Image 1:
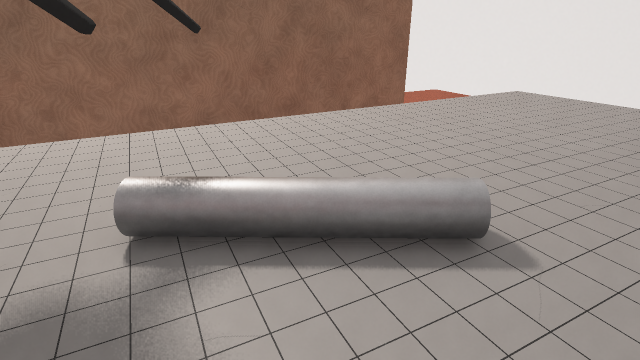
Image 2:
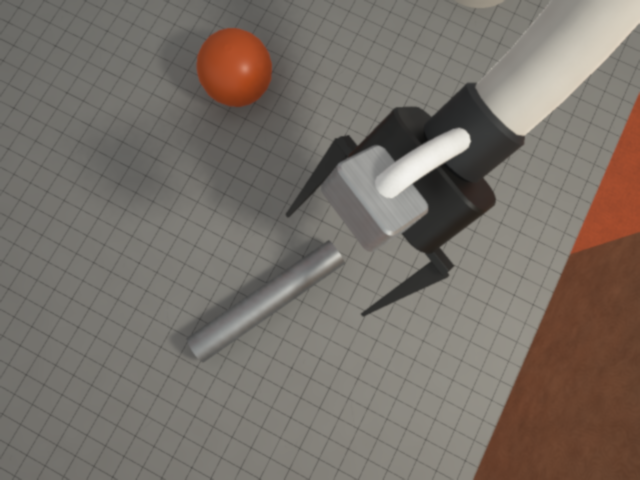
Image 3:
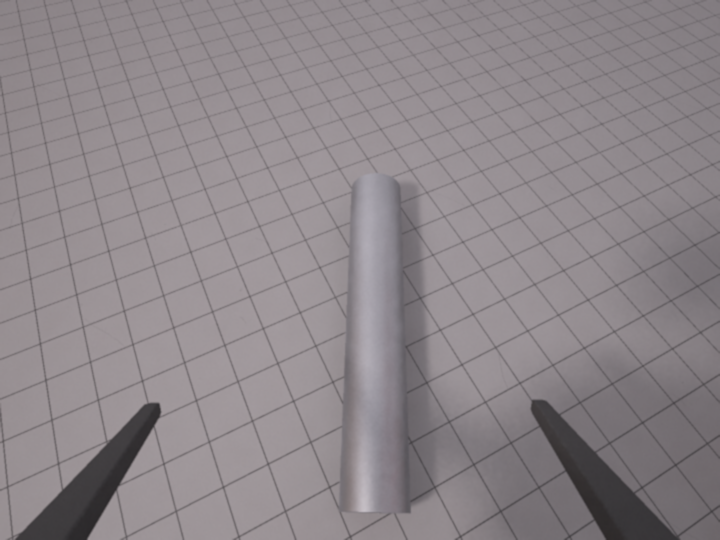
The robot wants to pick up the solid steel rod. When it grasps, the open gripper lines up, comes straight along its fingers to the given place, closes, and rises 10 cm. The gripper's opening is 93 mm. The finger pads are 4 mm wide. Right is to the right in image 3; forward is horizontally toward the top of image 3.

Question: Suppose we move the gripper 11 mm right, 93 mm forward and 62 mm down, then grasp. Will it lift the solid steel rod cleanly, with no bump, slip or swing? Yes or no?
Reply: No

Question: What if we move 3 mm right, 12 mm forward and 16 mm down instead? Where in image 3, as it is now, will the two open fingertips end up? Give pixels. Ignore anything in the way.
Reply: (201, 377) and (514, 374)
